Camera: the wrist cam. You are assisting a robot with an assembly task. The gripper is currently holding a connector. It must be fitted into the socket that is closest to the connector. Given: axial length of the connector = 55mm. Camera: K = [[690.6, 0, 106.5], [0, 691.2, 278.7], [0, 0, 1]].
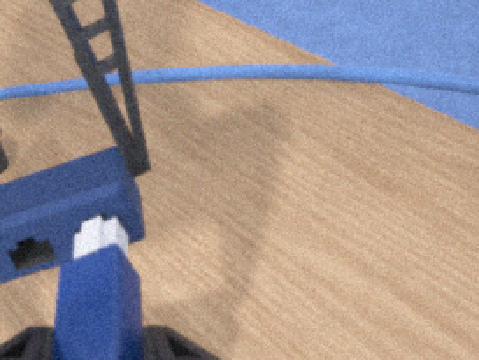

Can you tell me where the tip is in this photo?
[101, 234]
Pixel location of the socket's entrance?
[101, 233]
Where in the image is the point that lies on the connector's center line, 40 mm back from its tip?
[98, 349]
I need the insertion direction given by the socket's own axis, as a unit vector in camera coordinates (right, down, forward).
[-0.02, -0.63, 0.78]
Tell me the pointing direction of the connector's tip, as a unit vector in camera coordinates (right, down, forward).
[0.01, -0.65, 0.76]
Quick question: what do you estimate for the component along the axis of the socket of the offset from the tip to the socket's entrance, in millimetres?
3.0 mm
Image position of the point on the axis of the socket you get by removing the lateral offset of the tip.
[101, 240]
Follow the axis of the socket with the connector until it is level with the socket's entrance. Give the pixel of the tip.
[101, 228]
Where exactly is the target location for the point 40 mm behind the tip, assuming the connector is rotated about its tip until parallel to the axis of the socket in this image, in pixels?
[103, 345]
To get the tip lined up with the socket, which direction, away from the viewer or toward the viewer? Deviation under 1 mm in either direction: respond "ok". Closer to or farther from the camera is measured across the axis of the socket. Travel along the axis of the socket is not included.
Away
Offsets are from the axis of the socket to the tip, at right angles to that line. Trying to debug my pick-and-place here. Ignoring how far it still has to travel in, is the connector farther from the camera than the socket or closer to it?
Closer
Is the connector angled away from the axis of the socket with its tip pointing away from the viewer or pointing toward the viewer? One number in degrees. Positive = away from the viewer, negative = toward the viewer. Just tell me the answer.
-2
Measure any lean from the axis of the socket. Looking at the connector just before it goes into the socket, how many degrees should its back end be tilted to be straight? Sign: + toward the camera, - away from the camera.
+2°
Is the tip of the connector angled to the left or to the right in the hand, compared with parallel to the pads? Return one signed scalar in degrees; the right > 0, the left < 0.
+1
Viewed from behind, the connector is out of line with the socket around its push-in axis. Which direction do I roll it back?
Clockwise
